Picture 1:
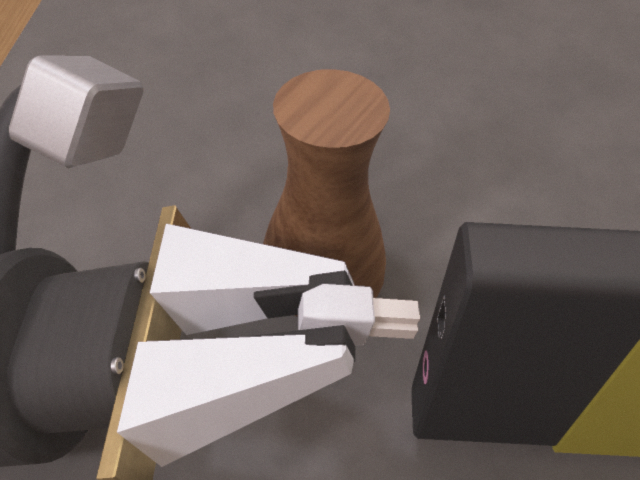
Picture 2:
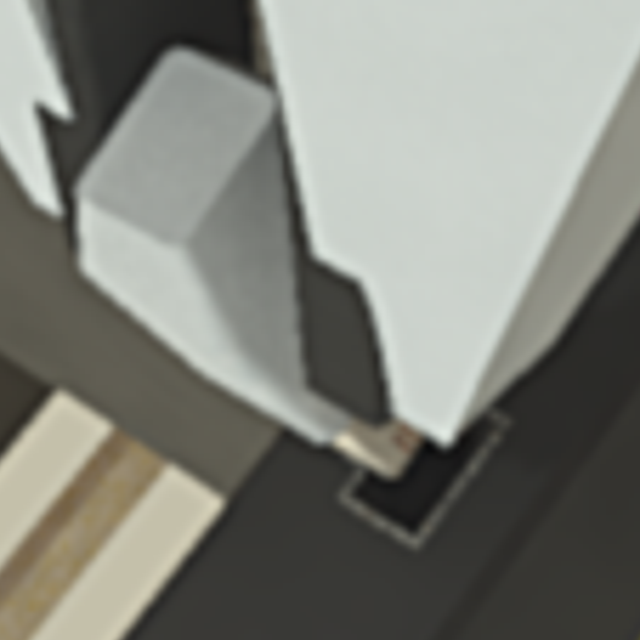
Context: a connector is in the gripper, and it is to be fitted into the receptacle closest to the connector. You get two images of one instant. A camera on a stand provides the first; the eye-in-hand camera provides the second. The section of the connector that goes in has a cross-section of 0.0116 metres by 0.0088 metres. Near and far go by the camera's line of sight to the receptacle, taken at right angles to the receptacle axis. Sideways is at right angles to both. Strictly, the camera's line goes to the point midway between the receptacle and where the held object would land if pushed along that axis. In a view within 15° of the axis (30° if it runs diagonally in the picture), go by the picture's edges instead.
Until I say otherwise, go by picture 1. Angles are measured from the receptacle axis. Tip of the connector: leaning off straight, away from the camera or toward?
Away
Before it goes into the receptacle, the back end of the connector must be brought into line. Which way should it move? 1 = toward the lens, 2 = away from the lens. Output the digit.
2
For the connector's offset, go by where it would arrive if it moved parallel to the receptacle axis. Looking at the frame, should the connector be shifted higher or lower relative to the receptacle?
Higher
